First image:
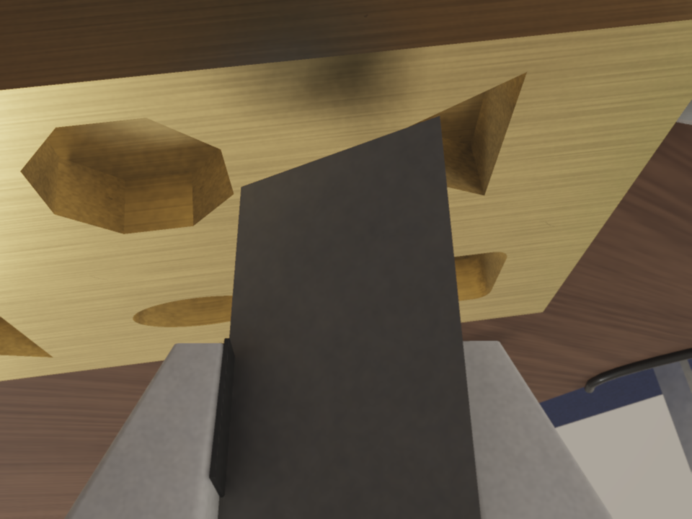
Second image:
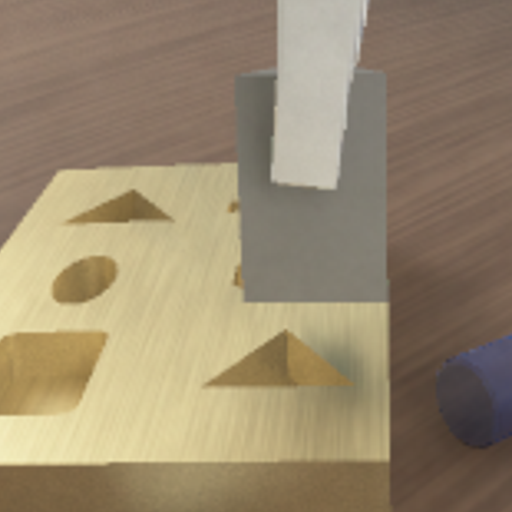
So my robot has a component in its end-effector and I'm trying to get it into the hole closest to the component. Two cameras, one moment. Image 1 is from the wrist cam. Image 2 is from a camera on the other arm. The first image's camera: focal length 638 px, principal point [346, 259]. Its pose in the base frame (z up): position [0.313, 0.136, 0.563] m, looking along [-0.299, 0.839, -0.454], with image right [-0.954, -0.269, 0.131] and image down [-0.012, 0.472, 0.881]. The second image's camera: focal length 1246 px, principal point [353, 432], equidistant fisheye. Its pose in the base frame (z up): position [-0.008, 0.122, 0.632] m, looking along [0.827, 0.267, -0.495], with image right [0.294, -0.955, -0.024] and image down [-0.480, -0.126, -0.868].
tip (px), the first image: [363, 186]
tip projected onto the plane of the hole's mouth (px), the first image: [353, 129]
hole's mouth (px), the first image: [447, 148]

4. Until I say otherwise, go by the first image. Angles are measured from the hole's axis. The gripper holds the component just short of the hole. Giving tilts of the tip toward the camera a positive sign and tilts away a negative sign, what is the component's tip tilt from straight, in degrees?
-2°
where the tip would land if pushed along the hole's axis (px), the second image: [319, 334]
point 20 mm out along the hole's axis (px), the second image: [276, 293]
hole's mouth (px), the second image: [280, 366]

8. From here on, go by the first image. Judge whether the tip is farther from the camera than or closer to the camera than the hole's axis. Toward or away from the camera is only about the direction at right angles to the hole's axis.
closer
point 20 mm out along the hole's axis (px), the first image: [469, 236]
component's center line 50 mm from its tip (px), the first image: [372, 488]
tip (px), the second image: [317, 290]

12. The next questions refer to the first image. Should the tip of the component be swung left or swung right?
It should be swung left.
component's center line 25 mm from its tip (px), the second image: [315, 197]

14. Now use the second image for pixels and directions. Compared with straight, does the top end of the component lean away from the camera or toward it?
away
